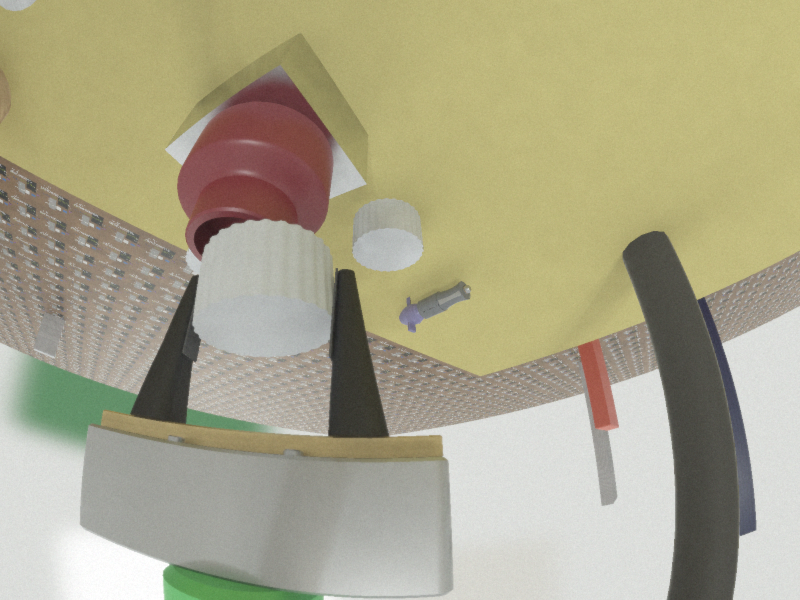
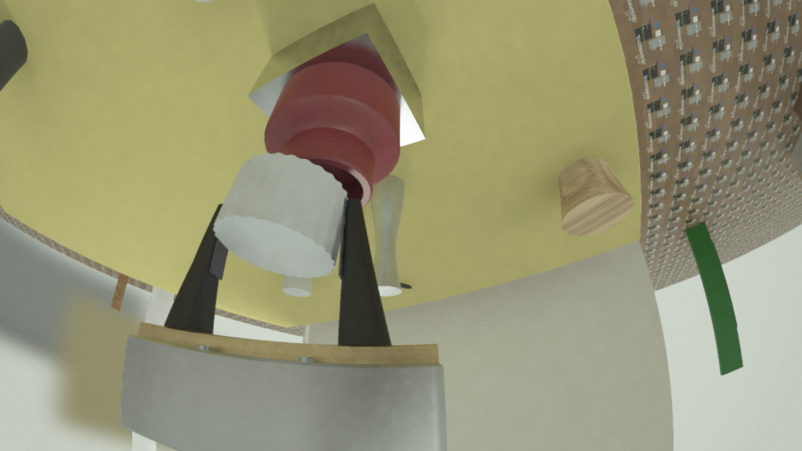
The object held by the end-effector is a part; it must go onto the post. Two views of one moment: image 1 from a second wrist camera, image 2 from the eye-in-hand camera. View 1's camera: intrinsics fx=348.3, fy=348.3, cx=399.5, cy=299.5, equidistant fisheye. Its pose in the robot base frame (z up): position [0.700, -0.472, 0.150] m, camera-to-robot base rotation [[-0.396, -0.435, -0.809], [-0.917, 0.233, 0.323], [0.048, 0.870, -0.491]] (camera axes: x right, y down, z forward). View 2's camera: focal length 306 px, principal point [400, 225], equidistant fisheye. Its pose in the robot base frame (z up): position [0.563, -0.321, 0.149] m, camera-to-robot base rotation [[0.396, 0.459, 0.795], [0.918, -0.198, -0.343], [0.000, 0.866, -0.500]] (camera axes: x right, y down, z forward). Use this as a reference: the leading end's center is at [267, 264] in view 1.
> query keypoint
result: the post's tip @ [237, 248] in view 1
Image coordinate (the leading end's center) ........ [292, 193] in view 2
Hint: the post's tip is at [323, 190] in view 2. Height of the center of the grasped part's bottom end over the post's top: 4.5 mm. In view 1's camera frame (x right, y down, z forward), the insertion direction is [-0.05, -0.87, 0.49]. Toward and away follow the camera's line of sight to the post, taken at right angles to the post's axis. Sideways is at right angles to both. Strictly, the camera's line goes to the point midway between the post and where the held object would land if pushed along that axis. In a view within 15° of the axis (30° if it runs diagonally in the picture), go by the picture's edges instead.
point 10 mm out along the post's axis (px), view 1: [231, 272]
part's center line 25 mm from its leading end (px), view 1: [265, 330]
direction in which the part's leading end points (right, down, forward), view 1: [-0.16, -0.87, 0.46]
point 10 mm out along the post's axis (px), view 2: [319, 211]
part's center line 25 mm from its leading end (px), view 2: [272, 250]
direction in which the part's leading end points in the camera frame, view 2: [0.11, -0.85, 0.52]
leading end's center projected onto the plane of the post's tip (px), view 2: [294, 184]
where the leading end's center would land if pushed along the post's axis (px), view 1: [269, 253]

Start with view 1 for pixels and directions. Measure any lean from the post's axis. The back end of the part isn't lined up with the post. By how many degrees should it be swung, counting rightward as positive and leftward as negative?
-6°

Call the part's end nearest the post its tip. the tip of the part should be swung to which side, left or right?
right

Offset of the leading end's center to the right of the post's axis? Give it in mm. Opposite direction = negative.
12

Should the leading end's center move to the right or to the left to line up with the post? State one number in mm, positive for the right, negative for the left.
-12
